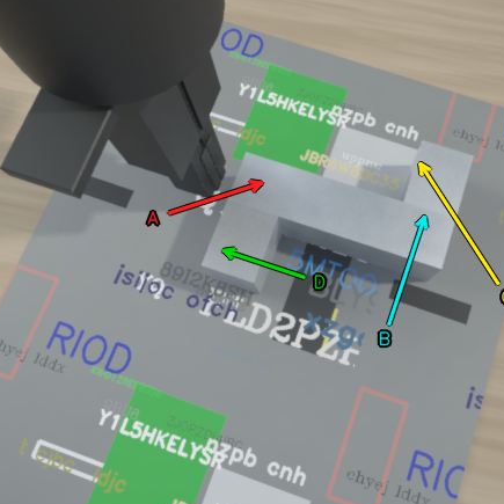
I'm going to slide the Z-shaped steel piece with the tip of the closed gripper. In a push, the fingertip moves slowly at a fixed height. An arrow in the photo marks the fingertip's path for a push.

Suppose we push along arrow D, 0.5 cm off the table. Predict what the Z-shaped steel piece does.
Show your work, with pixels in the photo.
The push goes from [303, 277] to [224, 250].
In the photo, it goes mostly left.
The center of mass is at [339, 218]. Projected to the push's height, it's at [338, 225].
The push's line passes below the center of mass.
Pushing left, below the center of mass, turns it clockwise.
Answer: It slides, and turns clockwise by about 15° (seen from above).
